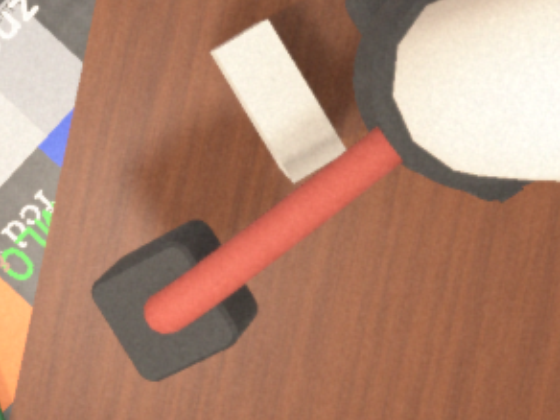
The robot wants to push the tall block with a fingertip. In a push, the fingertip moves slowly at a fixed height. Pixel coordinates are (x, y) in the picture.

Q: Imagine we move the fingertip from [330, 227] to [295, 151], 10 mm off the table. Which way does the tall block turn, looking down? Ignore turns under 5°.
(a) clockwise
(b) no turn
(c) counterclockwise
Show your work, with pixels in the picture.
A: In the picture, it goes mostly up.
The center of mass is at [274, 98]. Projected to the push's height, it's at [270, 96].
The push's line passes through the center of mass.
Pushing up, through the center of mass, slides it with almost no turn.
Answer: b
